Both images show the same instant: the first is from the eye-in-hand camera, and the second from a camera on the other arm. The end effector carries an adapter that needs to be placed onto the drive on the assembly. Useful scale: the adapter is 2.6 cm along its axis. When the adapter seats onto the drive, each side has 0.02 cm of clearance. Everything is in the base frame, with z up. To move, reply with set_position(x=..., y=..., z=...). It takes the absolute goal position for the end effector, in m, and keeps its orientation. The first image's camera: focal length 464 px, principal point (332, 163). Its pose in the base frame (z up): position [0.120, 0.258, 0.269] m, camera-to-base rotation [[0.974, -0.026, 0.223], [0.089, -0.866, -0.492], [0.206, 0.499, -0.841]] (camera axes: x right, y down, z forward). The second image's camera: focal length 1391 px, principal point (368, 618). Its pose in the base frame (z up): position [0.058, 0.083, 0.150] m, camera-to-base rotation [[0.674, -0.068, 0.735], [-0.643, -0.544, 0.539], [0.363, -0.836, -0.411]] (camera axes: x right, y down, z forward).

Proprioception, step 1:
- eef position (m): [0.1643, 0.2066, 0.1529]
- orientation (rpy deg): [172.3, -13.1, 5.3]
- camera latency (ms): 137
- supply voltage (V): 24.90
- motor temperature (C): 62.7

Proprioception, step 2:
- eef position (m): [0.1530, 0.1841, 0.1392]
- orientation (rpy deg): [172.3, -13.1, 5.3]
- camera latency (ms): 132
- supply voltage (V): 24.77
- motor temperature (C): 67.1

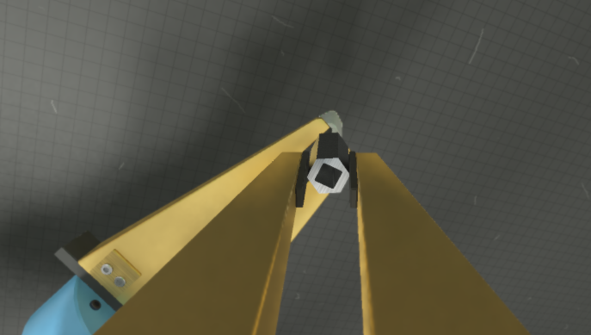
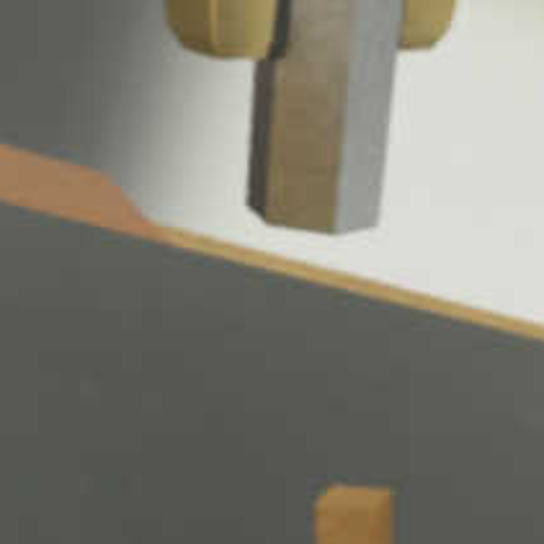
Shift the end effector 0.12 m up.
set_position(x=0.1530, y=0.1841, z=0.2592)
